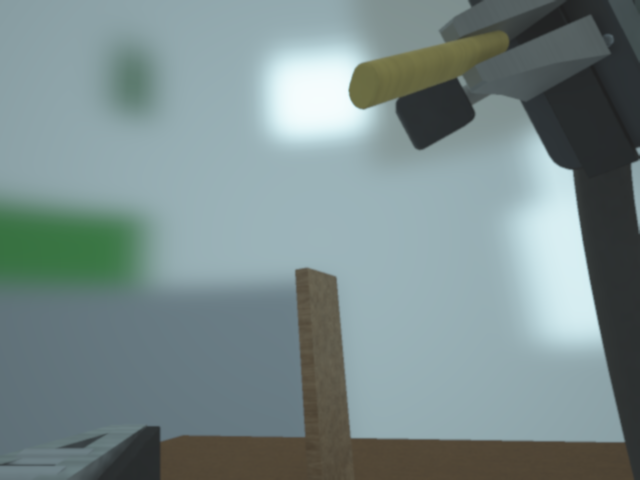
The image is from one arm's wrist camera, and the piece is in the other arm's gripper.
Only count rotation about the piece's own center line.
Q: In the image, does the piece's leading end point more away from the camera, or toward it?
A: toward
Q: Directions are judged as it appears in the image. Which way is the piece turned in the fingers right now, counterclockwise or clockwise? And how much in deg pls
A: 29.2 degrees counterclockwise
